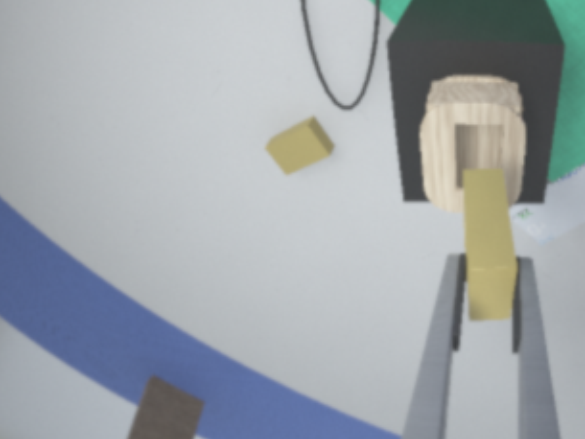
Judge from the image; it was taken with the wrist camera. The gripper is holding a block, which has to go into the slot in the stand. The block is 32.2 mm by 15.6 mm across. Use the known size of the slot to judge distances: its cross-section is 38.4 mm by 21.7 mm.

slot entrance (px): [478, 159]
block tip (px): [481, 198]
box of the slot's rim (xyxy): [454, 123, 503, 191]
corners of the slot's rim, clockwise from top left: [454, 123], [503, 125], [499, 191], [455, 190]
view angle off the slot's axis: 35 degrees
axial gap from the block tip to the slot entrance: 29 mm
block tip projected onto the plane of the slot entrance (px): [482, 158]
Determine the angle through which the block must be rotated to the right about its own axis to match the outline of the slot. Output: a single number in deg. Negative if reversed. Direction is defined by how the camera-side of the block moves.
0
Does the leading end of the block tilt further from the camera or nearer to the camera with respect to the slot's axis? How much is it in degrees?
nearer, 3 degrees
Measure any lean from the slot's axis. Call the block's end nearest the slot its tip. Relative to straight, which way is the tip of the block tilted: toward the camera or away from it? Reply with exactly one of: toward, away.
toward
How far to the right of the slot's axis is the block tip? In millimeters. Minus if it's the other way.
2
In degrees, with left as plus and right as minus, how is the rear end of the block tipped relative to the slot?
-4°
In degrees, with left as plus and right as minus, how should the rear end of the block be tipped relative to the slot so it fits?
+4°
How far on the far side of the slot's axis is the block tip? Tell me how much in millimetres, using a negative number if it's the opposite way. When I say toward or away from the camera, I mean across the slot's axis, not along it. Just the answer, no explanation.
-1
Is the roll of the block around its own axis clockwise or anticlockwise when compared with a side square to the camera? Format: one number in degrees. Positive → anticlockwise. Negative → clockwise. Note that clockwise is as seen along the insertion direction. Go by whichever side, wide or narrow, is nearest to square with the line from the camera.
-5
